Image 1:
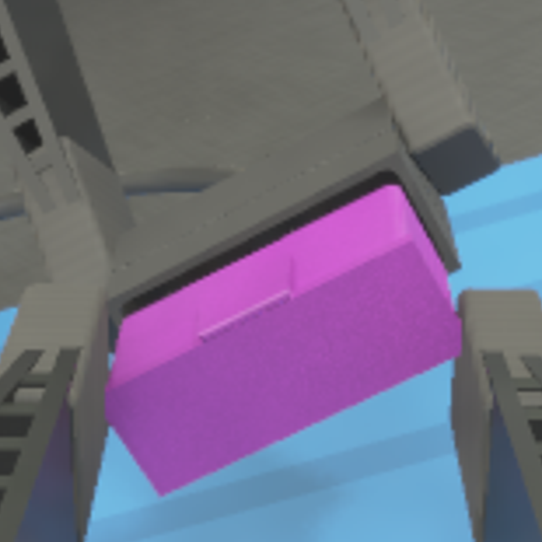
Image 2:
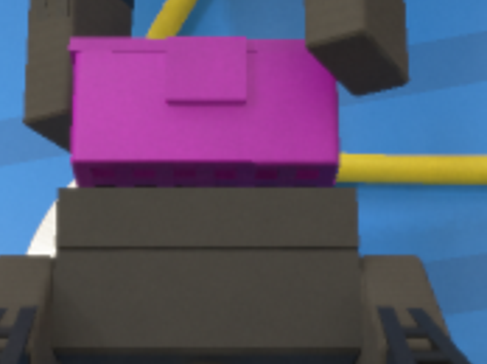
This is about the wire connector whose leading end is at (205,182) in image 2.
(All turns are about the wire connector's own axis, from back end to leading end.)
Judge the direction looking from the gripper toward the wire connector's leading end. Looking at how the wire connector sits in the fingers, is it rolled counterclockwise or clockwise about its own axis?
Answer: Counterclockwise
